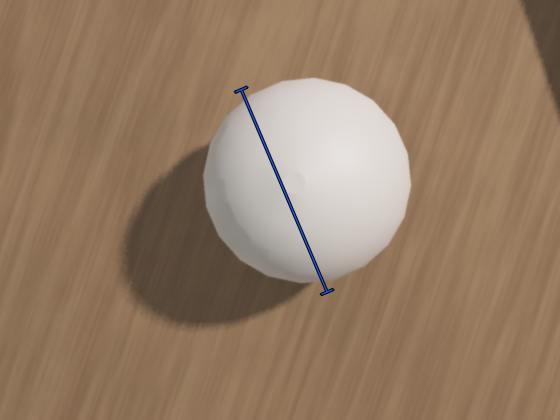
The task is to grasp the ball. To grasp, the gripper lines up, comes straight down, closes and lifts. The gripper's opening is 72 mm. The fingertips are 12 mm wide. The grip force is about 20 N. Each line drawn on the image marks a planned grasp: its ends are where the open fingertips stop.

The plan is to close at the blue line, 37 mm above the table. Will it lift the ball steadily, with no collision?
Yes
